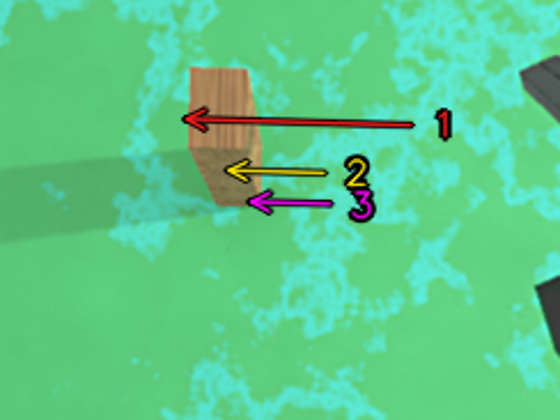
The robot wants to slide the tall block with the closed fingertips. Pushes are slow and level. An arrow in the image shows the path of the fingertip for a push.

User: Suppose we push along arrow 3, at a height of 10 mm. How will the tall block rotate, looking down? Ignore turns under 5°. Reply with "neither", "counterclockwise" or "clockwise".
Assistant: clockwise
